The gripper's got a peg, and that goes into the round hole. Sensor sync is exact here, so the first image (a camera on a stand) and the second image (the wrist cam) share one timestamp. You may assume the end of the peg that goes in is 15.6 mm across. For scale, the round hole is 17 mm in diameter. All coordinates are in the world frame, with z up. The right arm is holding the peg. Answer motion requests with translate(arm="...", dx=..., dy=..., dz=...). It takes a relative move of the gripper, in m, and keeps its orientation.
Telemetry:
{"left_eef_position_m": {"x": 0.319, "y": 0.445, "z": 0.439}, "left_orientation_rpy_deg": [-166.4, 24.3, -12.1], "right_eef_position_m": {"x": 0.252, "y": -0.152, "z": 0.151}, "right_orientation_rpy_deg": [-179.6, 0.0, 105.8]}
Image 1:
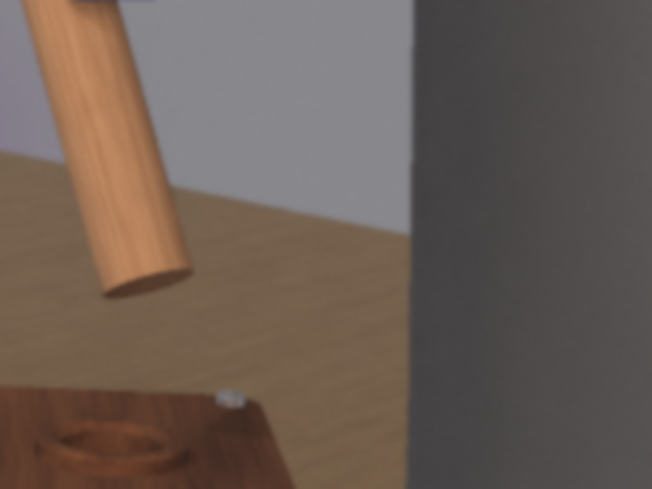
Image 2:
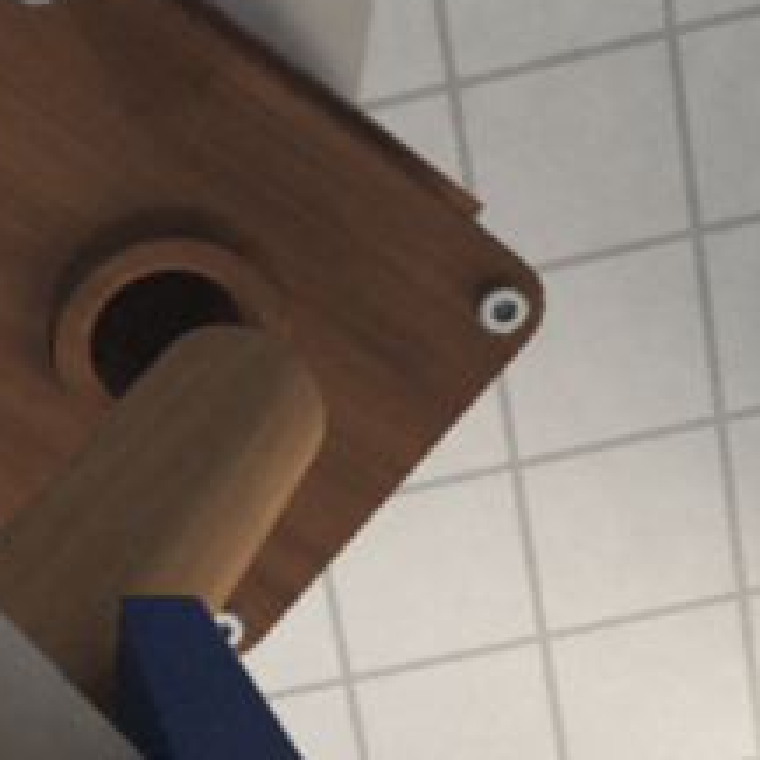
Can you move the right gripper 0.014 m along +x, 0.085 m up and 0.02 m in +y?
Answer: translate(arm="right", dx=0.014, dy=0.020, dz=0.085)
